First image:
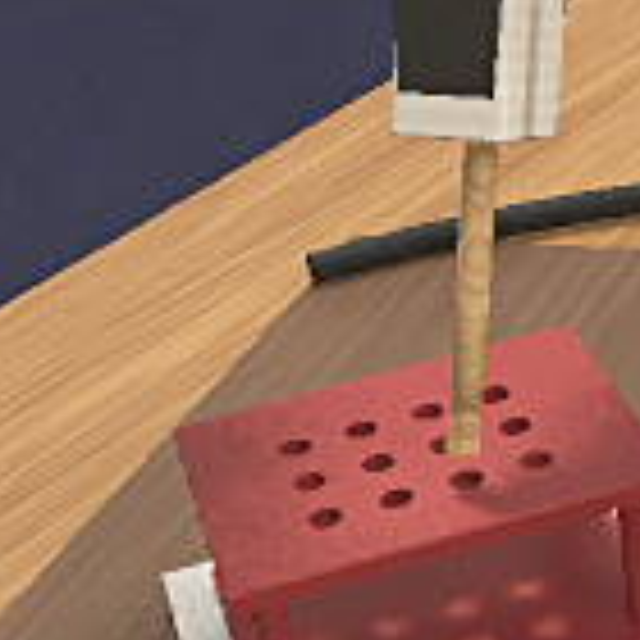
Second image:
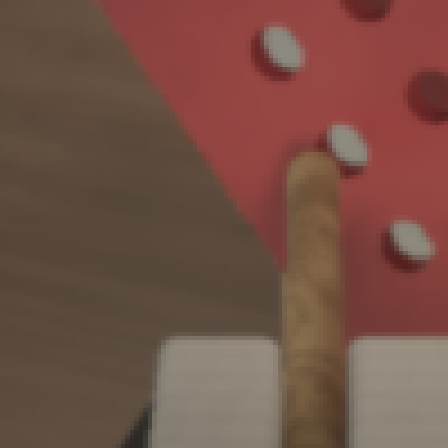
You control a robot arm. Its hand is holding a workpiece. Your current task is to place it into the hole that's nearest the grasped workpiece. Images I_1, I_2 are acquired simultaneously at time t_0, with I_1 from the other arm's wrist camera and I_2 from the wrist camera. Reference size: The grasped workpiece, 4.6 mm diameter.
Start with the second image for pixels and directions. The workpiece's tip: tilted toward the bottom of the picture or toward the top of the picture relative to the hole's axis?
Up

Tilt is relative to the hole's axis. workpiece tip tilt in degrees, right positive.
-21

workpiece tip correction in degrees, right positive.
21
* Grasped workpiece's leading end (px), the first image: (462, 452)
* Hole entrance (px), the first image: (466, 479)
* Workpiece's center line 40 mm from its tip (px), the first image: (480, 158)
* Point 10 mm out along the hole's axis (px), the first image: (456, 419)
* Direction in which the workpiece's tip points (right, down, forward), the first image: [-0.05, 0.94, 0.33]
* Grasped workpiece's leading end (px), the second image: (313, 175)
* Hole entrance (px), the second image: (342, 151)
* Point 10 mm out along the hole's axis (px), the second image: (301, 193)
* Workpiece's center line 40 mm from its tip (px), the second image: (313, 422)
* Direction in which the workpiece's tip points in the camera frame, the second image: [0.00, -0.58, 0.82]
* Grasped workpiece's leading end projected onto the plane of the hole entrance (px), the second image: (333, 155)
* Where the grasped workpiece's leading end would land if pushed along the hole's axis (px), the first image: (467, 482)
